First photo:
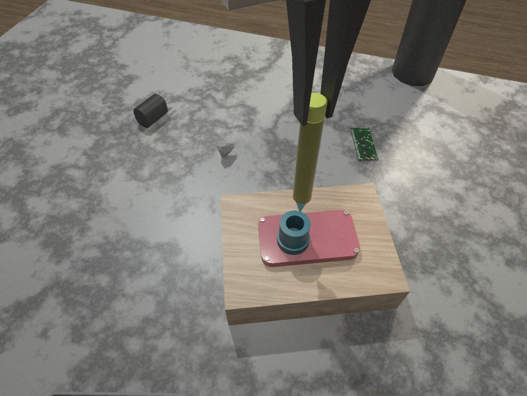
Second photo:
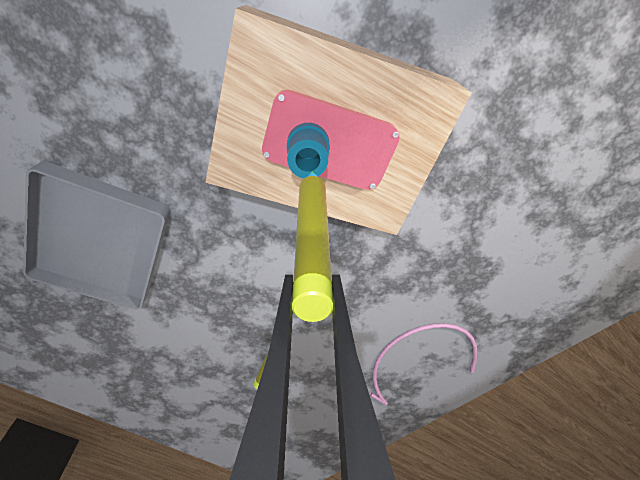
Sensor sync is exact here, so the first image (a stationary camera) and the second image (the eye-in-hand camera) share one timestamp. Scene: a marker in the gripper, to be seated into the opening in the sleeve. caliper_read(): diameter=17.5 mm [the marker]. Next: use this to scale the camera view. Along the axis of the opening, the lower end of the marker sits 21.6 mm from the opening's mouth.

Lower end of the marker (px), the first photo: (300, 210)
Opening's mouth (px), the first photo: (295, 223)
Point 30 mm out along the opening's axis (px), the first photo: (297, 206)
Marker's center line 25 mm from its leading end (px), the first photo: (302, 195)
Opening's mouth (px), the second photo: (307, 160)
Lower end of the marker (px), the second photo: (312, 172)
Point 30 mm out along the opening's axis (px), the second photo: (307, 176)
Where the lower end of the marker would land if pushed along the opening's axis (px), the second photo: (312, 161)
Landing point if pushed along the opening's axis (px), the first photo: (298, 222)

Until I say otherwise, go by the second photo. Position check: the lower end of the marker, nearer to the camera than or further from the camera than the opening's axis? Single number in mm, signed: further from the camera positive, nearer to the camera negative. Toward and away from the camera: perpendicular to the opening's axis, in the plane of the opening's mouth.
0.8

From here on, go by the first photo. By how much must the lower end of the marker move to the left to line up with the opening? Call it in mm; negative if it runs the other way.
3.4

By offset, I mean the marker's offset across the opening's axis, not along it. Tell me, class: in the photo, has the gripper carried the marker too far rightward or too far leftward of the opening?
It has carried it too far rightward.
